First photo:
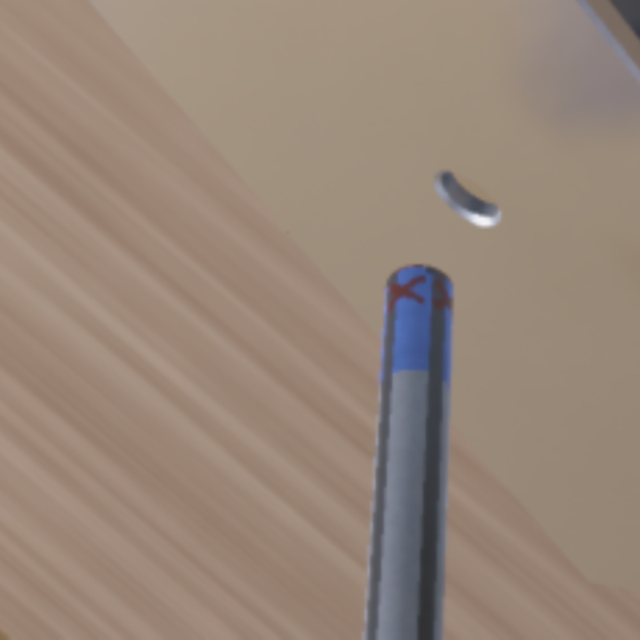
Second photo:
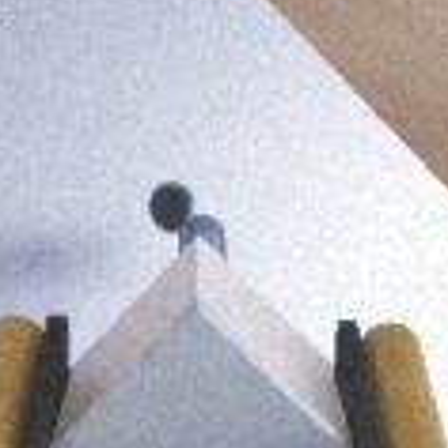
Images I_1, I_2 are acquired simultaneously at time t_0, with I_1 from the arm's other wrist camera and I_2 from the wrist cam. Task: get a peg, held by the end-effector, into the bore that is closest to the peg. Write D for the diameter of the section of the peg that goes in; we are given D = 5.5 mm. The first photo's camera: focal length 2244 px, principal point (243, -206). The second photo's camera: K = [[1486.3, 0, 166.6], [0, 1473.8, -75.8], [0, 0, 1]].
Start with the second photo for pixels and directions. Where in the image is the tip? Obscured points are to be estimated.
(202, 237)
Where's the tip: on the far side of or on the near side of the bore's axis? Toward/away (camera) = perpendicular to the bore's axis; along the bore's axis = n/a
Near side
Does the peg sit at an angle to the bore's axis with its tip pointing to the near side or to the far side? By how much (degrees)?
Far side, 30°
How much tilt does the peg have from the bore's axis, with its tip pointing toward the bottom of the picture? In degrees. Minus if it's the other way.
-11
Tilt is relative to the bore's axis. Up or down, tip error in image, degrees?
Up 11°
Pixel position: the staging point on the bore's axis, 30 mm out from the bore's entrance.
(297, 179)
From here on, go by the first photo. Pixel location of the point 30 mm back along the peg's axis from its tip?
(404, 608)
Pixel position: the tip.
(419, 288)
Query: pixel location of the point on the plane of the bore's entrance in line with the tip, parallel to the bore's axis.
(492, 183)
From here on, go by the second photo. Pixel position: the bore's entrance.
(172, 207)
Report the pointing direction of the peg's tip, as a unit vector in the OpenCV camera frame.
[0.03, 0.00, 1.00]
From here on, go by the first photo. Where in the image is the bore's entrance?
(466, 198)
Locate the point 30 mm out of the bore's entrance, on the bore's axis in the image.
(272, 477)
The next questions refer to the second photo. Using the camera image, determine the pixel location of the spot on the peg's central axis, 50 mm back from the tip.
(201, 363)
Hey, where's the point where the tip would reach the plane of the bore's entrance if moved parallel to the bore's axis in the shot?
(158, 245)
